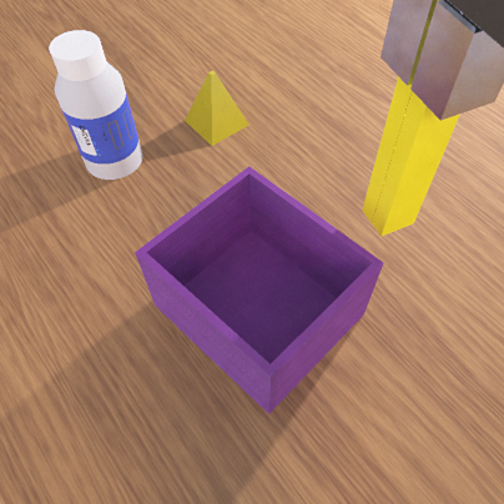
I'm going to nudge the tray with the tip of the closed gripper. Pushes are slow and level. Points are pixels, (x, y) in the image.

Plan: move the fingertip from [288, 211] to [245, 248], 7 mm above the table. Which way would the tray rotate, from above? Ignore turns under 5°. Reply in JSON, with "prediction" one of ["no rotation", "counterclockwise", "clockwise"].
{"prediction": "counterclockwise"}
